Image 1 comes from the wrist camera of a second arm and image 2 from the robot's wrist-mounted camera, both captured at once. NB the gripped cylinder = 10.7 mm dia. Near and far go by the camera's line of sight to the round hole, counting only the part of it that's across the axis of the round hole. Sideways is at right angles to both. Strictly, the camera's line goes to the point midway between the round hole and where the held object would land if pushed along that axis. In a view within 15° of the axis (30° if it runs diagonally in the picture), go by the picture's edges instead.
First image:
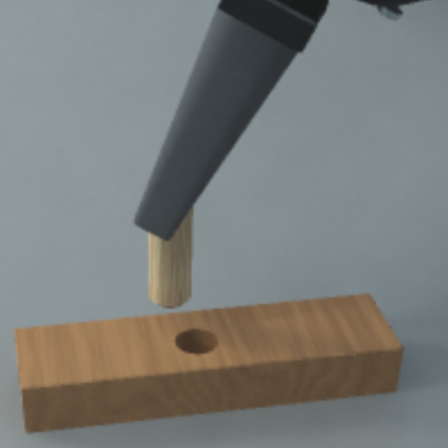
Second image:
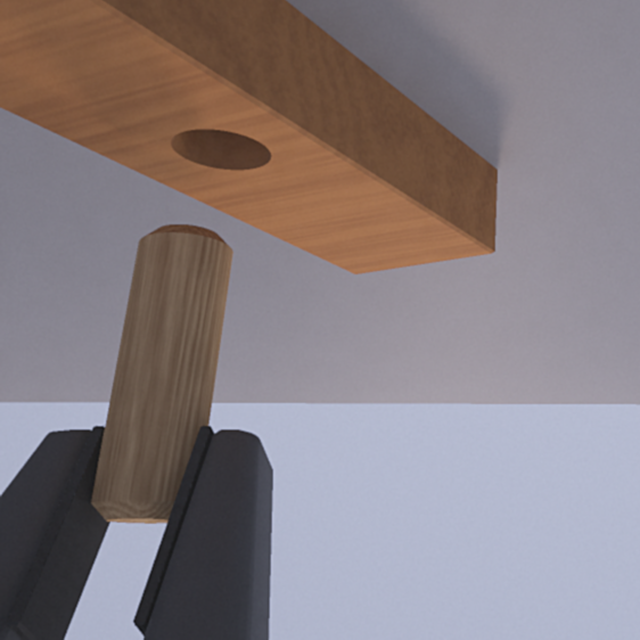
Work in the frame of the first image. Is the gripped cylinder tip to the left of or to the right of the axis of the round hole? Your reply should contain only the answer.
Left
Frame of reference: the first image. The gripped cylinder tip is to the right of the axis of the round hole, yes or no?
No
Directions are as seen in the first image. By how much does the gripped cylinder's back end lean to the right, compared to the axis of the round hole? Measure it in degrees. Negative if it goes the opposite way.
0.2
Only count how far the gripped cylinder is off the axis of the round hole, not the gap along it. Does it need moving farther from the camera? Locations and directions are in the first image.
No.
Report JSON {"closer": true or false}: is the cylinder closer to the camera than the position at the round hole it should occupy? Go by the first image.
{"closer": false}
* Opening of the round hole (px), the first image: [196, 341]
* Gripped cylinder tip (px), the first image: [169, 300]
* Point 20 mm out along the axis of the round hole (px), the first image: [198, 274]
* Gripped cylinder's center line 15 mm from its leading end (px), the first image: [170, 249]
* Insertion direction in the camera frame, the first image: [0.01, 0.79, 0.61]
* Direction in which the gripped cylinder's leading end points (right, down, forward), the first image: [0.01, 0.79, 0.62]
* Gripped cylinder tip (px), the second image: [188, 234]
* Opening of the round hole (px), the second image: [221, 150]
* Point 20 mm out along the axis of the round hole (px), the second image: [195, 315]
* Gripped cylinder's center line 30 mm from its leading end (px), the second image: [148, 489]
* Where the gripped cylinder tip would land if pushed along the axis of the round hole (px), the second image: [198, 179]
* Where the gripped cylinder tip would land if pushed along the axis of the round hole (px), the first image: [169, 324]
